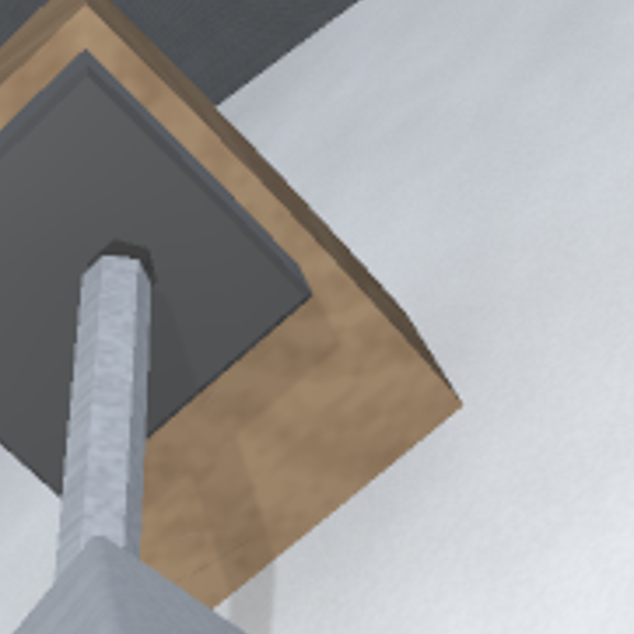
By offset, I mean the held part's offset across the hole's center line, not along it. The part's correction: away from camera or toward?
Away from the camera.

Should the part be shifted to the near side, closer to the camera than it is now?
No

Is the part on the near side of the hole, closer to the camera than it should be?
Yes

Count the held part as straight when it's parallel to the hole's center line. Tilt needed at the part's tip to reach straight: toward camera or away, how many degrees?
Away, 20°

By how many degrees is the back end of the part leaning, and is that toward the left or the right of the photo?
7°, toward the left.

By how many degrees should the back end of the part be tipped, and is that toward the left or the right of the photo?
7°, toward the right.

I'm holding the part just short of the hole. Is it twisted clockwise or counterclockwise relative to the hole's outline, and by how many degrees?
Counterclockwise, 9 degrees.

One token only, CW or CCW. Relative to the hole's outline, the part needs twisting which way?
CW

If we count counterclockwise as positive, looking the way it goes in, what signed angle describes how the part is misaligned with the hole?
9°
